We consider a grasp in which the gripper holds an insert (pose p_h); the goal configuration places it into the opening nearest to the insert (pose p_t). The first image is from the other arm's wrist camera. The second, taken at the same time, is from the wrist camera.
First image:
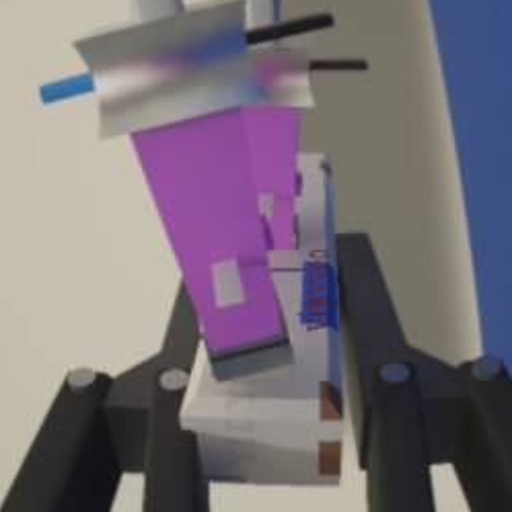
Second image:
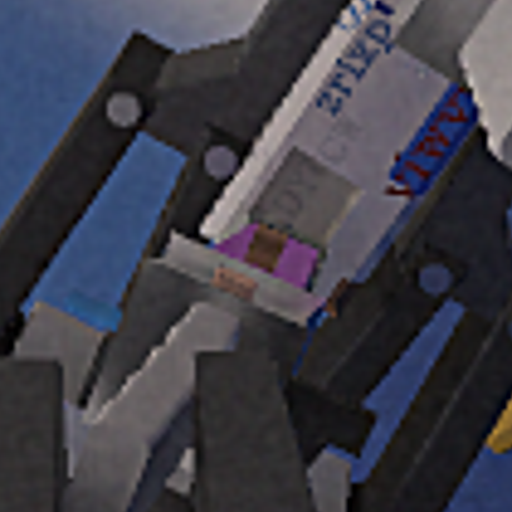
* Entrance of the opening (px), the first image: x=253, y=355
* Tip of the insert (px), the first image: x=252, y=353
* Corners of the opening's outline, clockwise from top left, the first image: x=221, y=333, x=292, y=335, x=289, y=379, x=210, y=376
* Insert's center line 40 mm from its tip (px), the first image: x=175, y=71
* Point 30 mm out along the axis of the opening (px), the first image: x=244, y=171
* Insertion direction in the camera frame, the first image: [0.03, 0.95, 0.31]
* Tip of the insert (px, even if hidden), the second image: x=278, y=264
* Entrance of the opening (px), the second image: x=305, y=202
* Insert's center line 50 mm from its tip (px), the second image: x=185, y=386
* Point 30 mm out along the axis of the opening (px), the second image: x=300, y=286
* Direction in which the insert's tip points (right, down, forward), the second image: [0.30, -0.20, 0.93]
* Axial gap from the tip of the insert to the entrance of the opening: 5.9 mm
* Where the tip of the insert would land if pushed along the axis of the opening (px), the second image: x=280, y=248
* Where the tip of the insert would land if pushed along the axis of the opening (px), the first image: x=253, y=385
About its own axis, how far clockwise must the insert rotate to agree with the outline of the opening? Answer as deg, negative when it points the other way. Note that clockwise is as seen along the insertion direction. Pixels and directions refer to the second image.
12.2
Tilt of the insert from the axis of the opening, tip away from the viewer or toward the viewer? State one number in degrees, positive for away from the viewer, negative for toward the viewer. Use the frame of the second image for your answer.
6.0
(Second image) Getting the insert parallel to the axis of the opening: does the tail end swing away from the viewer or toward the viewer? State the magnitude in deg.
Away, 6.0 deg
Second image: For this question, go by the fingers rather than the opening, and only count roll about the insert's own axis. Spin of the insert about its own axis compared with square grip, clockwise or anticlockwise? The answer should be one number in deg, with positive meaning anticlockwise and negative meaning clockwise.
-22.3
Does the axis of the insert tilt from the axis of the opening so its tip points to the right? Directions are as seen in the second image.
Yes
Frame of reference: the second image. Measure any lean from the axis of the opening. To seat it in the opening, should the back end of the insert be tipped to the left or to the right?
right
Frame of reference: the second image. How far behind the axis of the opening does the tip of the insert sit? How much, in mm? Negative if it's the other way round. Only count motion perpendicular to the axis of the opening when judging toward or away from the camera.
6.9
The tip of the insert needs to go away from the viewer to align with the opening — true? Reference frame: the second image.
No
